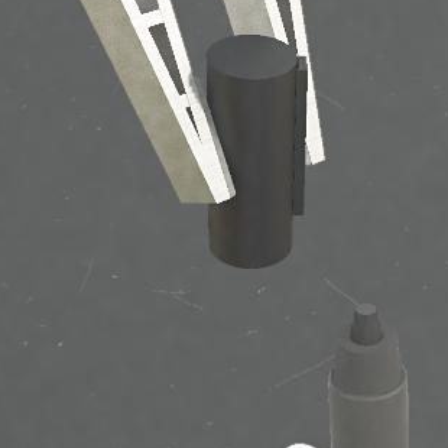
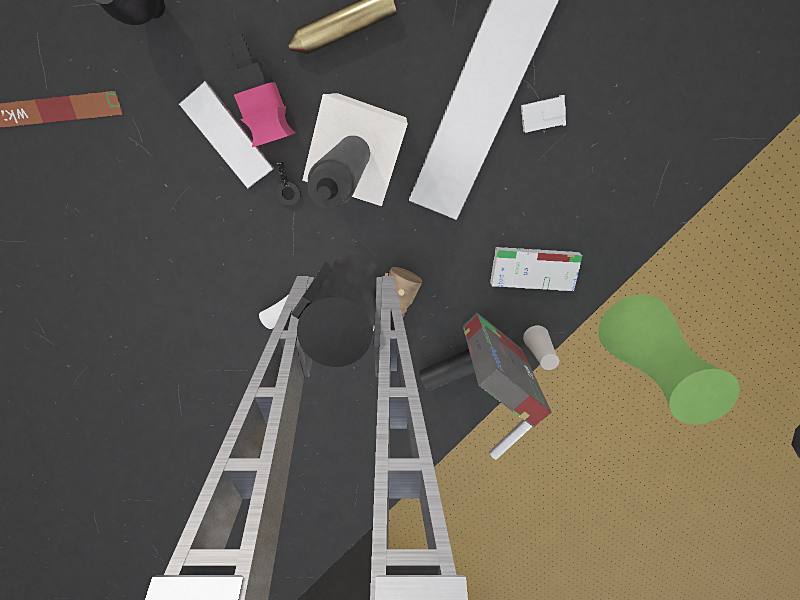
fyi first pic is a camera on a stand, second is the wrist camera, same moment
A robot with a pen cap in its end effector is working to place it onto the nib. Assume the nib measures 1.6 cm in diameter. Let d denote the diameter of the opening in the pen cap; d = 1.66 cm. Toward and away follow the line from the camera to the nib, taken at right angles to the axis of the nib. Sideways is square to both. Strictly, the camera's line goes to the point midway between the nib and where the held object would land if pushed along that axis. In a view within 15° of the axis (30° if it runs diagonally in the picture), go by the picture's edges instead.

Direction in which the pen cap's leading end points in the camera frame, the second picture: [0.00, -0.31, 0.95]
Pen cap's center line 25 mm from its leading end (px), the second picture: [345, 301]
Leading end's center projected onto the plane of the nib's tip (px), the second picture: [355, 272]
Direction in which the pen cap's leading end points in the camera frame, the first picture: [-0.12, 0.79, 0.60]
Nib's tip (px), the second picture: [324, 192]
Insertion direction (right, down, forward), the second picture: [0.00, -0.41, 0.91]
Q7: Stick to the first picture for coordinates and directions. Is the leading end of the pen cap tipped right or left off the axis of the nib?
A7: Left
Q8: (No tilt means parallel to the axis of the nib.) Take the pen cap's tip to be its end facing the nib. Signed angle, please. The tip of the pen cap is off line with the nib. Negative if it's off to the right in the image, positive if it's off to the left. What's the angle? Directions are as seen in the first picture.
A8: 4°
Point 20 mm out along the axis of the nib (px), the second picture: [314, 205]
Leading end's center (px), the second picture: [353, 280]
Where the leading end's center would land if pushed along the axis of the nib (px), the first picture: [252, 273]
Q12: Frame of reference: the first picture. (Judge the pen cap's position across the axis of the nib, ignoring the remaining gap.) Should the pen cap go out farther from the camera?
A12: No
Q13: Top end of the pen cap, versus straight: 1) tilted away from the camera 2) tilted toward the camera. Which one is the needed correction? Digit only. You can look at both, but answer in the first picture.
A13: 1
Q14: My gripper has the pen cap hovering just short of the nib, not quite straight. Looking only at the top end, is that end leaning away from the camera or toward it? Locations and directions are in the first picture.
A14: Toward the camera.
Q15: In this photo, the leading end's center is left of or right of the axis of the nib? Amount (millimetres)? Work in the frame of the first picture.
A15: 26.0 mm left
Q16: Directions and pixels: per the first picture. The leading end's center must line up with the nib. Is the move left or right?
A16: Right
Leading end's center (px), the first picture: [250, 244]
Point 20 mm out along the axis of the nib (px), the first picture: [363, 235]
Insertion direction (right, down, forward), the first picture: [-0.04, 0.84, 0.54]
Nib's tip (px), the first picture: [365, 309]
